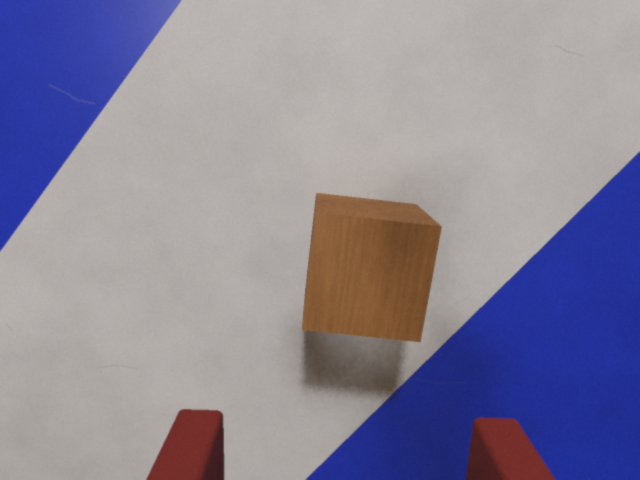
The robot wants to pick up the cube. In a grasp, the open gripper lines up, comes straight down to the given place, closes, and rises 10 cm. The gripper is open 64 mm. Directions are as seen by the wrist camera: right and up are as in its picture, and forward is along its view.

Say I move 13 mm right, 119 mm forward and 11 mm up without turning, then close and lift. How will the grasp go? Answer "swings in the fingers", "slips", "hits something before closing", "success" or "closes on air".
slips

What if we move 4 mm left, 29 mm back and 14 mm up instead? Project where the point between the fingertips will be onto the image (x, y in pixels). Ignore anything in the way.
(336, 442)

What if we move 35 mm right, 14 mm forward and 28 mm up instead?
(461, 330)

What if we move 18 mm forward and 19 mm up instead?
(343, 358)

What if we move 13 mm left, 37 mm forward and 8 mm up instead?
(302, 378)

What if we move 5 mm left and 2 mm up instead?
(327, 441)

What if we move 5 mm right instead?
(364, 448)

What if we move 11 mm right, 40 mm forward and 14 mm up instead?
(372, 357)
